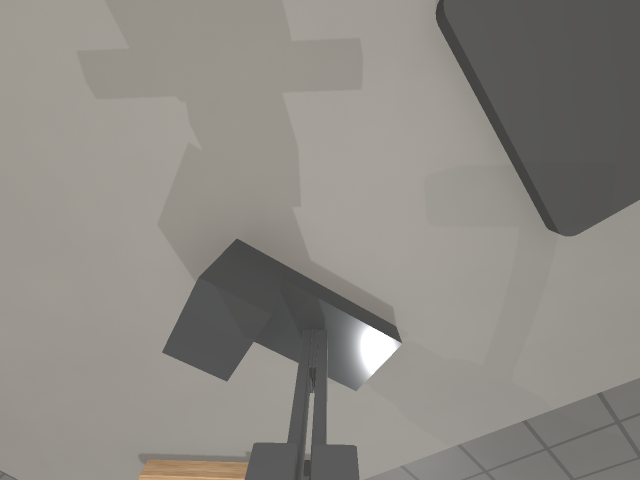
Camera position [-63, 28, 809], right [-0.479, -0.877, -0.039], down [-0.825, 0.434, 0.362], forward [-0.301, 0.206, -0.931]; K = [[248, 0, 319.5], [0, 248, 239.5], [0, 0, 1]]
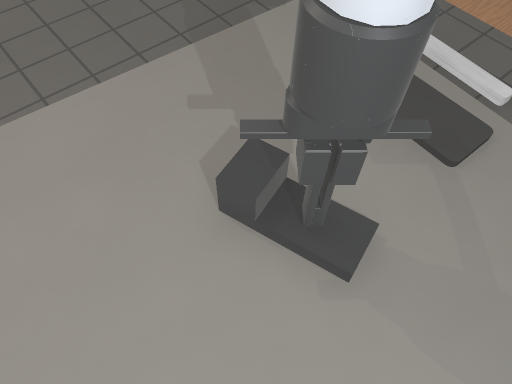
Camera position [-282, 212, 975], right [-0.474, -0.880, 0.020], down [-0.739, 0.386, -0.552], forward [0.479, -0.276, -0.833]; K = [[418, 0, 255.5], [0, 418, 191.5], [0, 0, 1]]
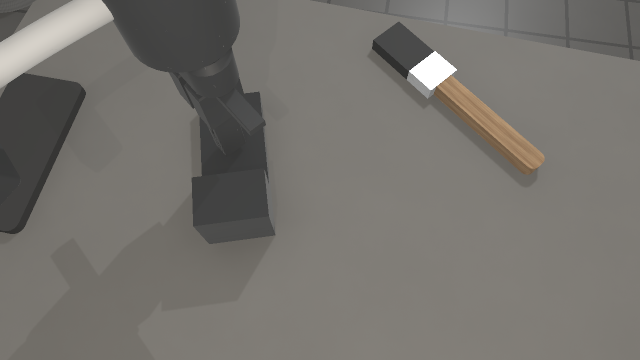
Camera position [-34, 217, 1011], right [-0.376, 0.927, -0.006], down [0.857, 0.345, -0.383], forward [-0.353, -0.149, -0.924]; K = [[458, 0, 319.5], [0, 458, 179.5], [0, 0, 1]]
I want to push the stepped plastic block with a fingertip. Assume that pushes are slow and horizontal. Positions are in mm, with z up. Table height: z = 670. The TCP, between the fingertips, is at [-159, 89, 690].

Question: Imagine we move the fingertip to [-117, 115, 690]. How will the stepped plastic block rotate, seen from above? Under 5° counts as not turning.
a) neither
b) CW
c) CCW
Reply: a

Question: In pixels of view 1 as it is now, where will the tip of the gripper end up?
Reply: [243, 307]
